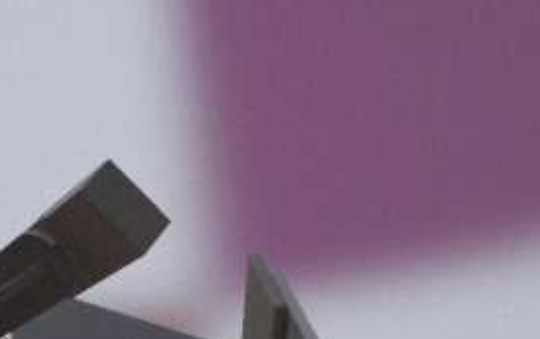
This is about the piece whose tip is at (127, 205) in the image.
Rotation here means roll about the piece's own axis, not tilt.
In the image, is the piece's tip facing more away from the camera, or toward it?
toward

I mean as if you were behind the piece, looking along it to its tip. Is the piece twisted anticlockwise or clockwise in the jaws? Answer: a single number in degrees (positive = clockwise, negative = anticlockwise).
+7

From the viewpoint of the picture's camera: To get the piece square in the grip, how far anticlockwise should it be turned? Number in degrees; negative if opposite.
-7
